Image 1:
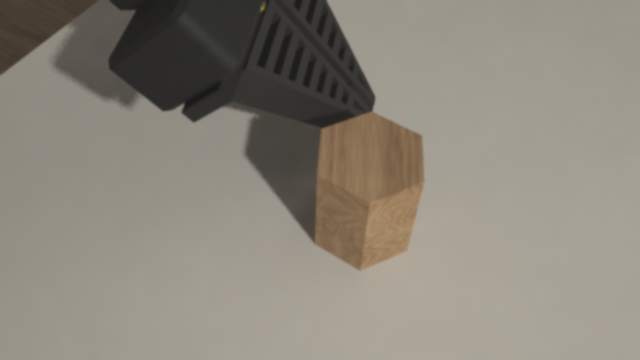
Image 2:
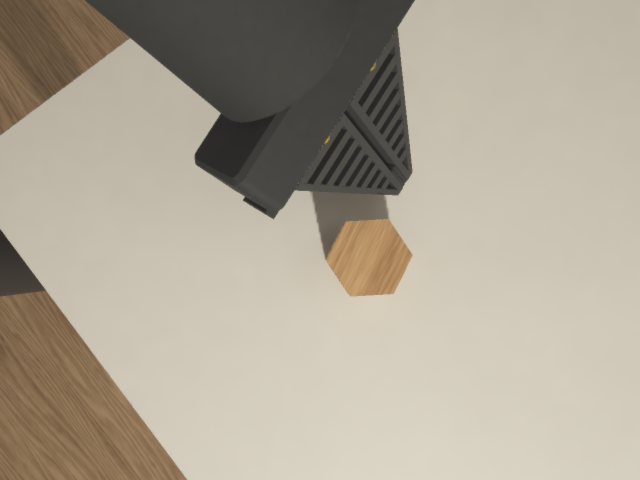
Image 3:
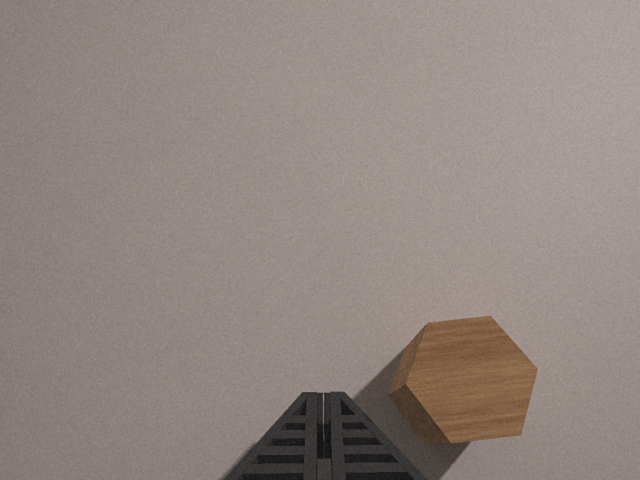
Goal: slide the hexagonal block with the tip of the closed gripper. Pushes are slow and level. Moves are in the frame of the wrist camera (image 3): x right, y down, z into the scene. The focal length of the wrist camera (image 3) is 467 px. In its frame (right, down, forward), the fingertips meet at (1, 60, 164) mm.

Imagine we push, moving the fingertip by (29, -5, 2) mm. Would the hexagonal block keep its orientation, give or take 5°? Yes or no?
Yes

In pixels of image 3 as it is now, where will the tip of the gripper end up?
(406, 393)

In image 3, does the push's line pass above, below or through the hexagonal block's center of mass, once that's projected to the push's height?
Through it

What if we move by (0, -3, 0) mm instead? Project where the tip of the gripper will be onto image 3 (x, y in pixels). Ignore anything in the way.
(323, 399)

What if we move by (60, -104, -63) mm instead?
(600, 36)

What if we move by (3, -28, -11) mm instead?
(334, 335)

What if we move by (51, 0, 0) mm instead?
(469, 409)
